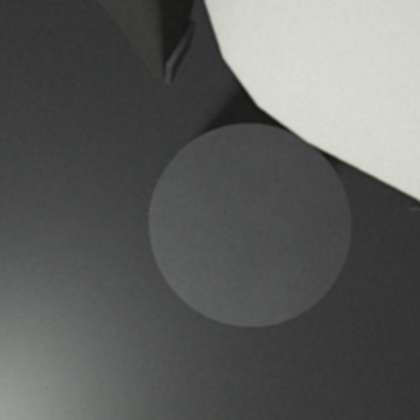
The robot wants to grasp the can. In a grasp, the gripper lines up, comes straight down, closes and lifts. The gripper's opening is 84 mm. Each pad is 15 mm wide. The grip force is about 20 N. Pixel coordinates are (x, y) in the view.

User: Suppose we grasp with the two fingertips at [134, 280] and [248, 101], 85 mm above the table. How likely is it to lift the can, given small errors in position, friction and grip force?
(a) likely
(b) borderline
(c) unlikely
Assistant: b
